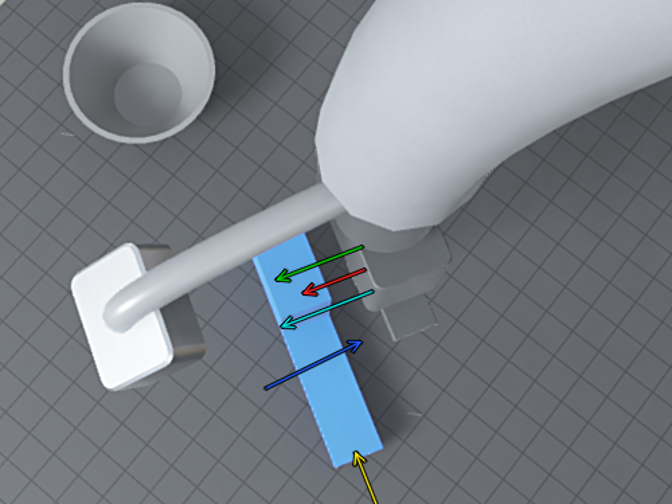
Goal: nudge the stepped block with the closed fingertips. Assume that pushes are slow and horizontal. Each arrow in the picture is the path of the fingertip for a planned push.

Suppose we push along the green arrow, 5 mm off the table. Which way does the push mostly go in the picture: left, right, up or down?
left

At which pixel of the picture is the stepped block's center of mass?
[299, 306]

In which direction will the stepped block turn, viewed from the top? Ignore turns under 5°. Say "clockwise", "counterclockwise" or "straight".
counterclockwise
